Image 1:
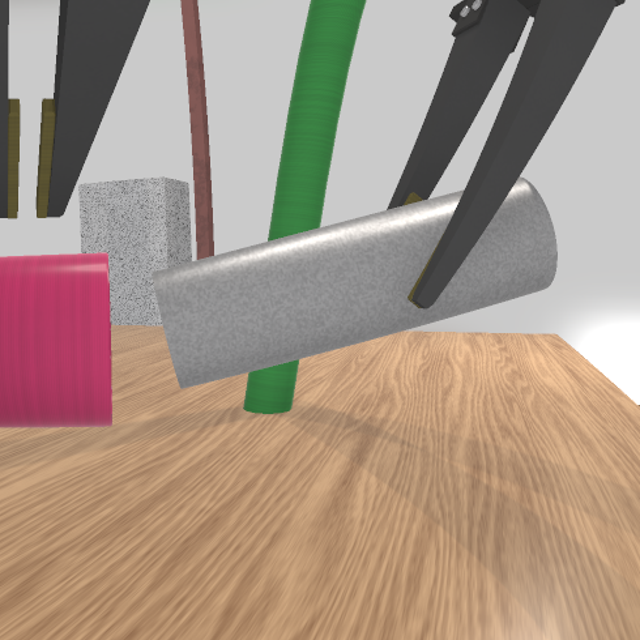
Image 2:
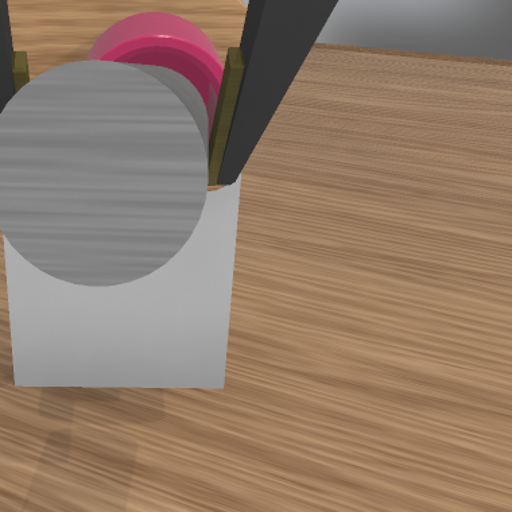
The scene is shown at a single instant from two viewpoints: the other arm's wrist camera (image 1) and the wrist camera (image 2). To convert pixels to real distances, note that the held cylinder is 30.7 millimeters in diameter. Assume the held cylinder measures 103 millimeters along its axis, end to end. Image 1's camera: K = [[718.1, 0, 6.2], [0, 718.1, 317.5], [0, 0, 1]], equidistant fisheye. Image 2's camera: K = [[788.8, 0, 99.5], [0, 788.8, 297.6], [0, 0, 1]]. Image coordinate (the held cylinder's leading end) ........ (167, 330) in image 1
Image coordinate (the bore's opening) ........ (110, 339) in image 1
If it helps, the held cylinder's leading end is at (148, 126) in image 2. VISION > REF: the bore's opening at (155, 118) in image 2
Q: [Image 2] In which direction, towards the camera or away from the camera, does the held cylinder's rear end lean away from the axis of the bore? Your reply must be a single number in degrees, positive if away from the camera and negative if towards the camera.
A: -14
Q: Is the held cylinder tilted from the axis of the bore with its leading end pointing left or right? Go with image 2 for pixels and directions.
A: Right
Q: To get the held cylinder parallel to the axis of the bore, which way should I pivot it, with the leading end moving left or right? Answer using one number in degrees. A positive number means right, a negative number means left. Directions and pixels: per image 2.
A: -4
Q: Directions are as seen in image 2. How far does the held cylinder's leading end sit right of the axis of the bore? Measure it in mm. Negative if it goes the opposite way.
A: -1.9
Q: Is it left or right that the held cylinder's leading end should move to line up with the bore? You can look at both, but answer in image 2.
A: Right
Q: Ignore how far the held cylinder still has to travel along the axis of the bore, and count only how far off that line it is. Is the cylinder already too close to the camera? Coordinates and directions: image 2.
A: Yes
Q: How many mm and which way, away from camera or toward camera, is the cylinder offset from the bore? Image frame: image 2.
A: 2.5 mm toward the camera.
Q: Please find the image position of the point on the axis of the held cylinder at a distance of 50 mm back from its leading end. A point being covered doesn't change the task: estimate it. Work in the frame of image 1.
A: (353, 281)
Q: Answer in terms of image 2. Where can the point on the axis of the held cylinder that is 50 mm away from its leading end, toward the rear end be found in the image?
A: (130, 143)
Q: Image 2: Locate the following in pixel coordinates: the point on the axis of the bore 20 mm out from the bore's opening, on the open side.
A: (157, 141)
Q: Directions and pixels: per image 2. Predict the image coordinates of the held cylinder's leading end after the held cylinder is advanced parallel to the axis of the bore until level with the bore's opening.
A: (147, 110)
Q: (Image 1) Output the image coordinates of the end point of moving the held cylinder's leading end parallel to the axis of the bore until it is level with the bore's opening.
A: (110, 331)
